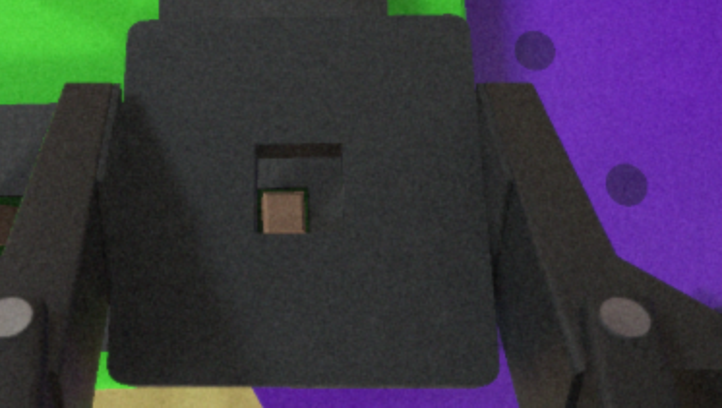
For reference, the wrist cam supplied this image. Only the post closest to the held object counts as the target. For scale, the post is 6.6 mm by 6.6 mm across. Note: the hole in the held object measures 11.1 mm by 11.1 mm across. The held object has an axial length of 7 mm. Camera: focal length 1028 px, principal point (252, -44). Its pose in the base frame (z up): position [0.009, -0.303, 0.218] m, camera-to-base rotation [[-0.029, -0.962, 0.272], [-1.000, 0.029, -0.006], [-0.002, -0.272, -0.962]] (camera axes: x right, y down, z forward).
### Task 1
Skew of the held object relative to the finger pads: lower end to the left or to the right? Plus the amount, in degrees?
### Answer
4° right

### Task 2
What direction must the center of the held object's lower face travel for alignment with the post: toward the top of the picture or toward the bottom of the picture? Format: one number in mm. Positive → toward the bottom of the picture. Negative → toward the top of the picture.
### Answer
1

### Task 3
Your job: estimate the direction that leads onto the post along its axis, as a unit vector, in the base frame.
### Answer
[0.00, 0.00, -1.00]

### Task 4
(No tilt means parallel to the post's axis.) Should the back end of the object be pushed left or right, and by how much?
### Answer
Right, 4°

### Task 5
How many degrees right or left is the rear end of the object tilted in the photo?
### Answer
4° left.

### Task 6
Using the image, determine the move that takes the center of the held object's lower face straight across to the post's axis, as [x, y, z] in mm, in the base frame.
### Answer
[-0.6, 1.1, 0.0]

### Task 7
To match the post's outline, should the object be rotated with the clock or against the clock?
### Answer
against

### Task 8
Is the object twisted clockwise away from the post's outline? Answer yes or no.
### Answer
Yes

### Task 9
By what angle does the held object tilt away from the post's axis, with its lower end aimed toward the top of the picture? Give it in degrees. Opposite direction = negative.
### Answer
-9

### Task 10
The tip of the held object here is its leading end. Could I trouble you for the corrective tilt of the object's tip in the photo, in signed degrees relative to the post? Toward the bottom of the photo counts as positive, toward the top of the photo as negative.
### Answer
-9°
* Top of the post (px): (284, 212)
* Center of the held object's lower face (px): (300, 199)
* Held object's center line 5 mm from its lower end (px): (299, 191)
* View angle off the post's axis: 2°
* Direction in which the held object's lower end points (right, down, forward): [0.07, 0.42, 0.90]
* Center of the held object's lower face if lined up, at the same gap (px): (292, 204)
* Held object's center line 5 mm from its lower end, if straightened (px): (301, 198)
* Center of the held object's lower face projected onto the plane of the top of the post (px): (291, 209)
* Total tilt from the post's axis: 10°
